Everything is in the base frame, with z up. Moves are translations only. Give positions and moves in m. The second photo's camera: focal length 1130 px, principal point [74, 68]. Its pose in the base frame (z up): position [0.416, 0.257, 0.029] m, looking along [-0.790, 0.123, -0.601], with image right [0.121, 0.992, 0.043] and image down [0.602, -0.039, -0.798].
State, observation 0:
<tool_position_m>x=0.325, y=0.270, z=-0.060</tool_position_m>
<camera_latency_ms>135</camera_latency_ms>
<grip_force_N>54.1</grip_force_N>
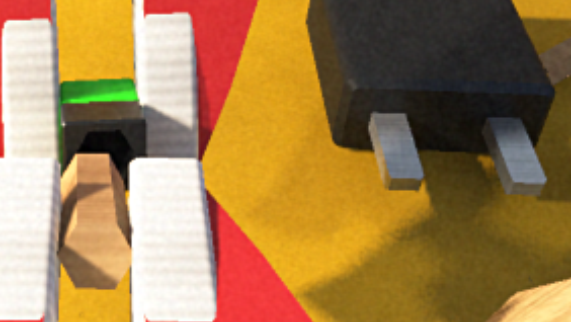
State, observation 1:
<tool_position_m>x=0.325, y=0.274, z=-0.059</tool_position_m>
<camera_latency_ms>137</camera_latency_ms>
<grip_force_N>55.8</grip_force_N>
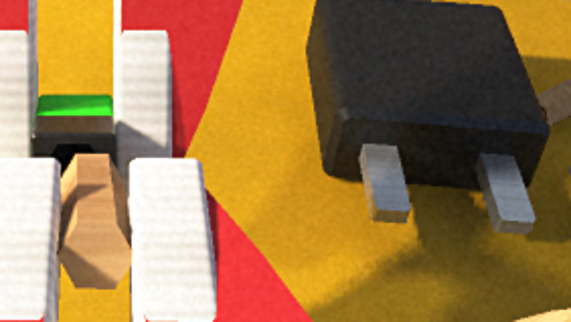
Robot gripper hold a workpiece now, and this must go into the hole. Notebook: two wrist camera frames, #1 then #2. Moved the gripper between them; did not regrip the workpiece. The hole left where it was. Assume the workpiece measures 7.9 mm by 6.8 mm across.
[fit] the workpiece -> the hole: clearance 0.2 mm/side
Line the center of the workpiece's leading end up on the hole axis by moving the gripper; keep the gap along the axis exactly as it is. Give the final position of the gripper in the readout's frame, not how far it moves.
x=0.325, y=0.272, z=-0.059
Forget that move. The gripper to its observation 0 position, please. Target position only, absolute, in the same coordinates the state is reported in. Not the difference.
x=0.325, y=0.270, z=-0.060
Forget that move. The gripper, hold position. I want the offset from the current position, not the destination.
x=0.000, y=0.000, z=0.000
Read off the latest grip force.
55.8 N
